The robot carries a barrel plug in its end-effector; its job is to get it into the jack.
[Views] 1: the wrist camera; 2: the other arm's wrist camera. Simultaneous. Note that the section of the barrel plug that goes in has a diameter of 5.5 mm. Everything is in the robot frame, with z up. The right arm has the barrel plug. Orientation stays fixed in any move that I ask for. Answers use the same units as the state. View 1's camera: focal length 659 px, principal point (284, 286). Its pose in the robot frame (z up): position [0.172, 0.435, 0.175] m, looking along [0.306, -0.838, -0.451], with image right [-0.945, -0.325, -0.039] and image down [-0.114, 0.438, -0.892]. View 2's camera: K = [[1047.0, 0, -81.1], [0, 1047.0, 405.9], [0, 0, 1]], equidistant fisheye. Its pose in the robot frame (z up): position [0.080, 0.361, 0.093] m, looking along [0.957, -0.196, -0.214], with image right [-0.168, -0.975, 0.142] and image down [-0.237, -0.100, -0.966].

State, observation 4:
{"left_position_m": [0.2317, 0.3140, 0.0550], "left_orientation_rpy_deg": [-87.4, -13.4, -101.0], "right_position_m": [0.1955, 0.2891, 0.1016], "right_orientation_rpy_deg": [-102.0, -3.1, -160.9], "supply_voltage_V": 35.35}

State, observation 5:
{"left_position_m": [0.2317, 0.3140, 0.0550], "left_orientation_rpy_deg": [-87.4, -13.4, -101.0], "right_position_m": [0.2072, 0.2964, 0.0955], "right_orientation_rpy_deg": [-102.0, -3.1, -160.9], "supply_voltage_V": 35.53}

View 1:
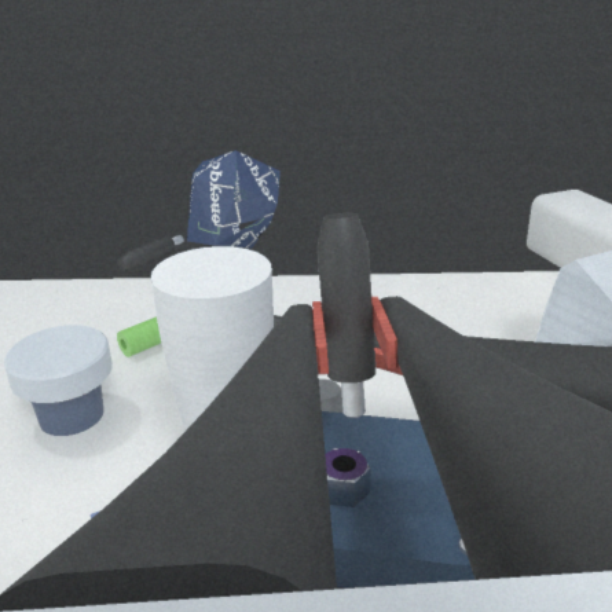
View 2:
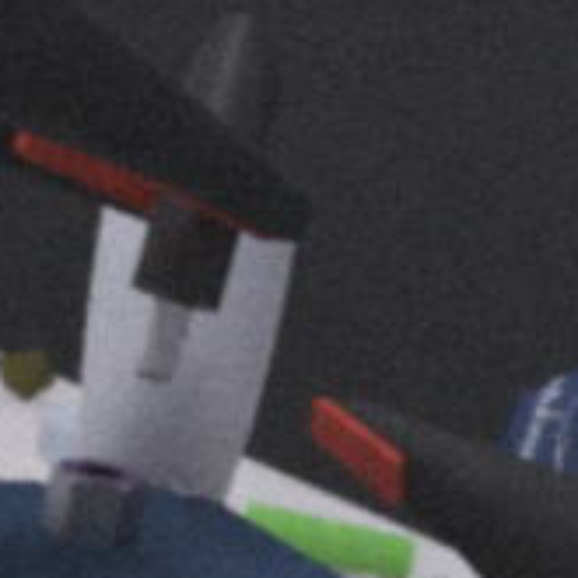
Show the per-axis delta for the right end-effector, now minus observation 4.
[0.0117, 0.0073, -0.0061]
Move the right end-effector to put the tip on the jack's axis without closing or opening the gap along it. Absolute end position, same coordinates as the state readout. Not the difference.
[0.2089, 0.3000, 0.0955]
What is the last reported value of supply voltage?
35.53 V
